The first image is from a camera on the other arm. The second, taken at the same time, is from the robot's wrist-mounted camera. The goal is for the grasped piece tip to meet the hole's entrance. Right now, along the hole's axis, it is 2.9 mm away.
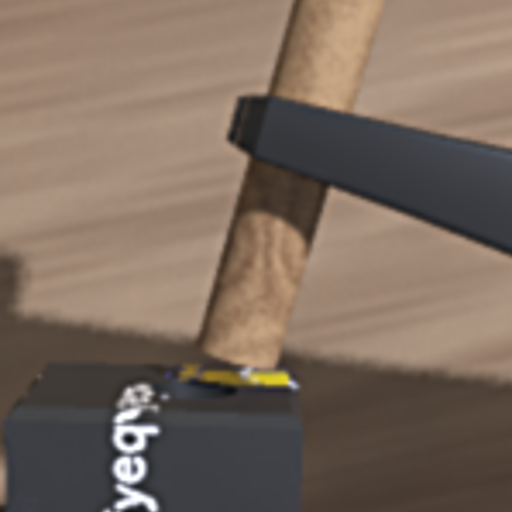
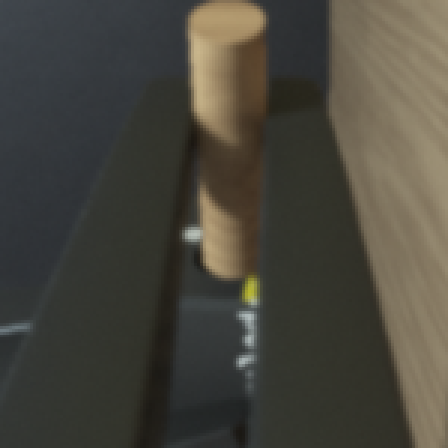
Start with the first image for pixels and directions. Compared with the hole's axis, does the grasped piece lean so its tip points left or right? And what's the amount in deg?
left, 15°
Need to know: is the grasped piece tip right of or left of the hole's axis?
right
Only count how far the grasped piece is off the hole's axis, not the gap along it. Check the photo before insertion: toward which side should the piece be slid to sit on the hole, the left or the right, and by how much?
The left, 4 mm
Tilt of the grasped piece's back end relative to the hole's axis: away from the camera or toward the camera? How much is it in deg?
away, 1°
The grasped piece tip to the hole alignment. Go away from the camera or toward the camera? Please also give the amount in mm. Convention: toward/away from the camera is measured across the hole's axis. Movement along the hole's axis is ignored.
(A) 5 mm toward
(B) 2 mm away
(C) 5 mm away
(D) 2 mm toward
D
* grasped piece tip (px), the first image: [235, 356]
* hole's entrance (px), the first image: [193, 389]
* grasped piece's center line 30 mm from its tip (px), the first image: [329, 34]
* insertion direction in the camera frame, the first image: [-0.03, 0.96, 0.28]
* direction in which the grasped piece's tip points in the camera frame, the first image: [-0.28, 0.93, 0.24]
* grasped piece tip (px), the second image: [236, 254]
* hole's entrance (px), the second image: [226, 256]
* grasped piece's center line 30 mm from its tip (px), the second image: [228, 57]
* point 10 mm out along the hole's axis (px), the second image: [224, 186]
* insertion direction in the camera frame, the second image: [0.00, 0.93, 0.37]
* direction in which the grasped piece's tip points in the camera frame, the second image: [-0.01, 0.81, 0.59]
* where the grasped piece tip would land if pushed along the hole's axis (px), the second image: [236, 274]
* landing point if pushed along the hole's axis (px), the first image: [234, 386]
